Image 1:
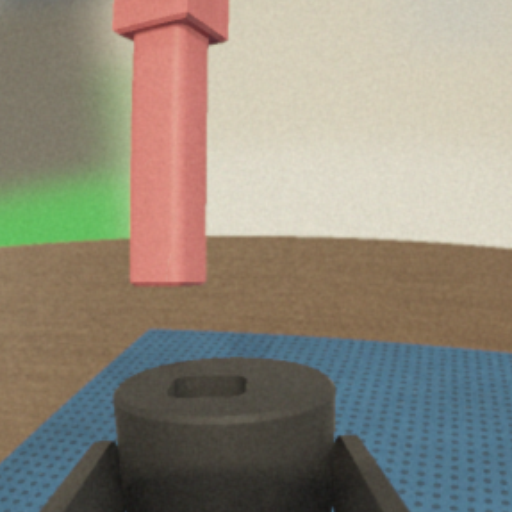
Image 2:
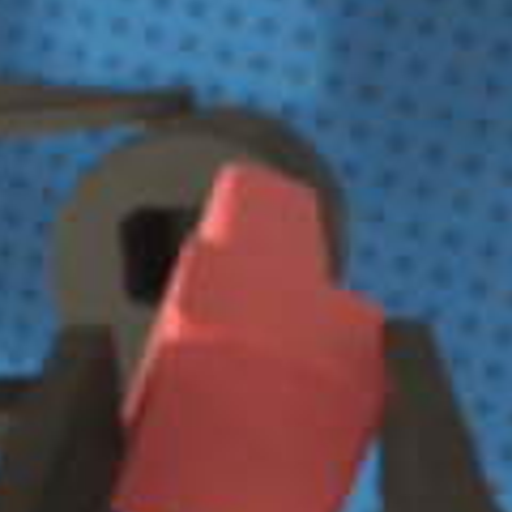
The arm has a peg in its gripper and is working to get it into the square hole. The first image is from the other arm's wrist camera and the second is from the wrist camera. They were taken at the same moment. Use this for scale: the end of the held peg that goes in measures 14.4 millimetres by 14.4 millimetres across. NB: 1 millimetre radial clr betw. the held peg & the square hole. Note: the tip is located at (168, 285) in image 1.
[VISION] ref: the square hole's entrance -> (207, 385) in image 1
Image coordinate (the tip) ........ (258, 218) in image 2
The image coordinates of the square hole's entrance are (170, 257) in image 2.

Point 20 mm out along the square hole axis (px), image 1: (203, 292)
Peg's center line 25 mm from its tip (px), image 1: (168, 180)
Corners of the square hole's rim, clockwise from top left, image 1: (175, 376), (247, 375), (244, 396), (163, 398)
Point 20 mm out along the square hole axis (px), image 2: (147, 286)
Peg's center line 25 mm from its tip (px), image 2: (255, 262)
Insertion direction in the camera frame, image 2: [0.15, -0.22, 0.97]
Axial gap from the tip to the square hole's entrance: 19.8 mm
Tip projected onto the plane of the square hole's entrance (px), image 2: (272, 194)
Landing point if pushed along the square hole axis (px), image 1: (173, 367)

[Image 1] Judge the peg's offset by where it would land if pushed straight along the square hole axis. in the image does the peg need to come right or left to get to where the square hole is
right

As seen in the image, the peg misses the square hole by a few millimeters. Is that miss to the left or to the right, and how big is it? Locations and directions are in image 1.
To the left, 7.6 mm

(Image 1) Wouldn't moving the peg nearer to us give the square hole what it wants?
Yes

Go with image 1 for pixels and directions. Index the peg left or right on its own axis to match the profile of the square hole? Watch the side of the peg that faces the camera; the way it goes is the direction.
Right

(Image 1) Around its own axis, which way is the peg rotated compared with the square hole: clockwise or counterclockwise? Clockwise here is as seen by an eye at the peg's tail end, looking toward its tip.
Clockwise

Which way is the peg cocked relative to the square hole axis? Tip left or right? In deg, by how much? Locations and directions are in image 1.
Left, 3 degrees

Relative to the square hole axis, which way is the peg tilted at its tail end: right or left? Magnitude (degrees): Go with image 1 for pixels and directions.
Right, 3 degrees

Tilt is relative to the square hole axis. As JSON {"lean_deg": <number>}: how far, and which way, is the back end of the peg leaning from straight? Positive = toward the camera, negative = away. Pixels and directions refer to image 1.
{"lean_deg": -6}

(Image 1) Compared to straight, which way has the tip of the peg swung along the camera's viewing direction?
Toward the camera

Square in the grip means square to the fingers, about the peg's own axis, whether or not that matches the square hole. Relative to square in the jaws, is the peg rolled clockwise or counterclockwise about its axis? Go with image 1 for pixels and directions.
Clockwise
